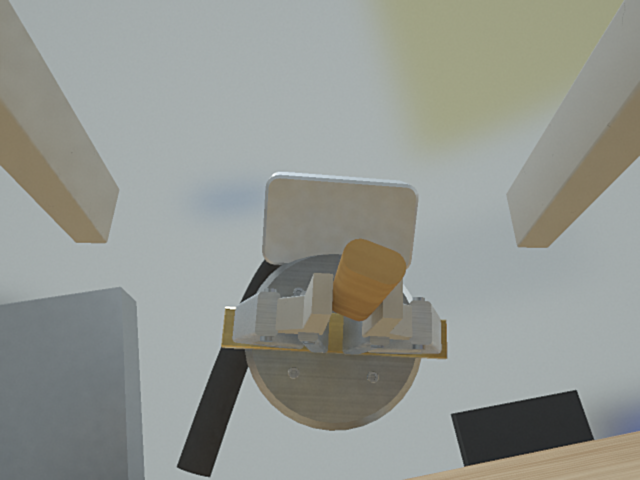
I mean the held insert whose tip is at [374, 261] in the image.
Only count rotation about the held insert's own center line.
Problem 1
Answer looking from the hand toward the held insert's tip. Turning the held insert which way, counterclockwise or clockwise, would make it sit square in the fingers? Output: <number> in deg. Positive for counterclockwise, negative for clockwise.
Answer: -19

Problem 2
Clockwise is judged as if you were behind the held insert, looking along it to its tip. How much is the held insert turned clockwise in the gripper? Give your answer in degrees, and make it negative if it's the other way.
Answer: -19

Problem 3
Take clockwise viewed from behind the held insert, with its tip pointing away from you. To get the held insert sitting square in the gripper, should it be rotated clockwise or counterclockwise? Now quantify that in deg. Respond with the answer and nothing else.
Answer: 19° clockwise

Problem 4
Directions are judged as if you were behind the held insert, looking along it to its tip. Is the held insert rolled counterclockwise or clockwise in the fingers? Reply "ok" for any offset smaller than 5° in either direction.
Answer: counterclockwise
